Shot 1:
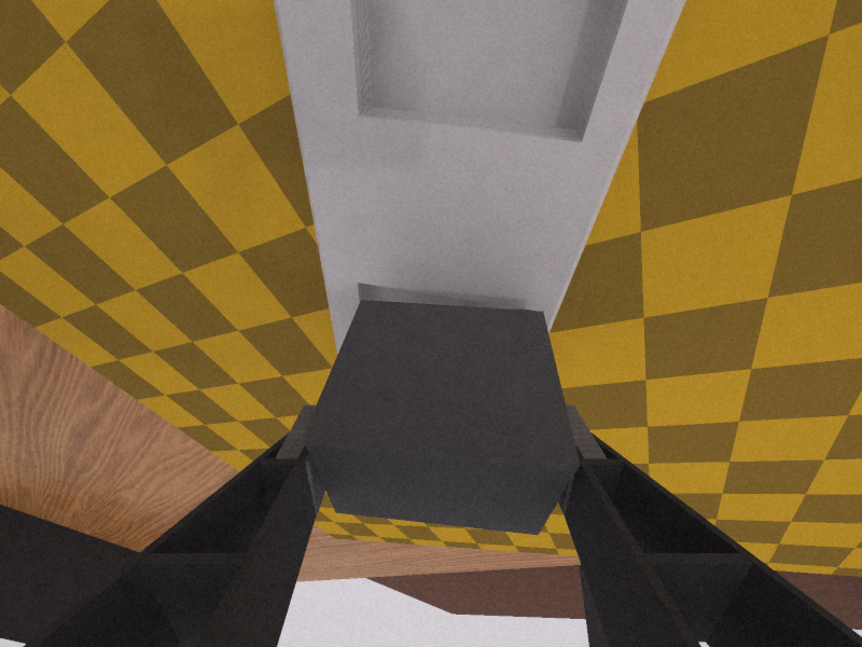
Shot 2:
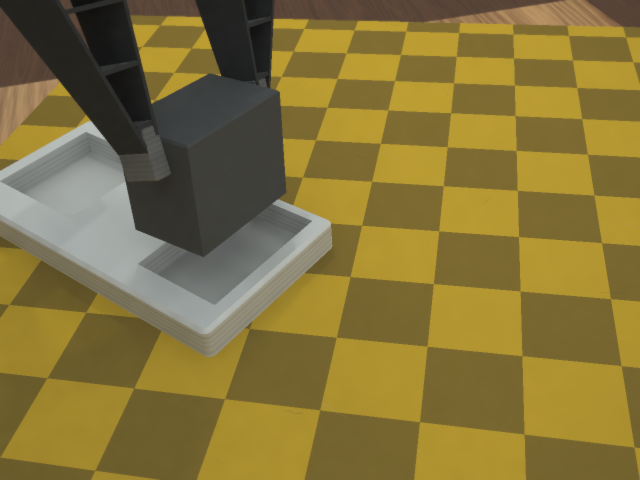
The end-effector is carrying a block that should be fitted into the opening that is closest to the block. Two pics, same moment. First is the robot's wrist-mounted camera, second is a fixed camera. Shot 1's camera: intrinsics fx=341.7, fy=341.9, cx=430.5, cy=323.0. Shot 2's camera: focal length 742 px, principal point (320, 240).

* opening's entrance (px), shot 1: (441, 342)
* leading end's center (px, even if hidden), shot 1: (448, 346)
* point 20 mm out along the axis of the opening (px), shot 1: (432, 382)
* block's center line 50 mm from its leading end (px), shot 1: (435, 492)
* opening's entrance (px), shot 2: (227, 241)
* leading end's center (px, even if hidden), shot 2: (213, 212)
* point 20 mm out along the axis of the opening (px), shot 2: (220, 205)
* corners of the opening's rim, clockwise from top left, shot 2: (137, 263), (237, 189), (312, 220), (214, 305)
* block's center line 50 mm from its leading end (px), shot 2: (199, 107)
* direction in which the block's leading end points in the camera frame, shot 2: [0.03, 0.82, 0.58]
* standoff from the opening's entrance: 10.4 mm
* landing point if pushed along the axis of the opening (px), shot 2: (217, 230)
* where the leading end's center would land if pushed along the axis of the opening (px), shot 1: (452, 326)
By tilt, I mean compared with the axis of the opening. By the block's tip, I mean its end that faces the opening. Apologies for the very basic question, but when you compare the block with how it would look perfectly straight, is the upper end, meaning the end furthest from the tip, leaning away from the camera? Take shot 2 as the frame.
Yes
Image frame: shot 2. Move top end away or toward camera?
toward
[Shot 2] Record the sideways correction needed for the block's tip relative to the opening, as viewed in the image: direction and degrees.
Right, 2°
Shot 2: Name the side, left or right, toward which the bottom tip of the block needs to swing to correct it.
right
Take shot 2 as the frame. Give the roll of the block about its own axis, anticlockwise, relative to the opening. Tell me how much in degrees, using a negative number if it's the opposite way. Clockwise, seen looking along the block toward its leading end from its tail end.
4
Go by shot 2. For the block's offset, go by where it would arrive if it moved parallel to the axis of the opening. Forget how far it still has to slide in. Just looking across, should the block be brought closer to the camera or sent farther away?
closer
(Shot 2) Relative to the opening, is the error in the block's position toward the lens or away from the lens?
Away from the lens
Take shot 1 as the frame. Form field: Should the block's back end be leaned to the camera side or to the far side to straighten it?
The back end should be leaned 2° to the far side.
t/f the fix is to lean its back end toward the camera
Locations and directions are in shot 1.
false
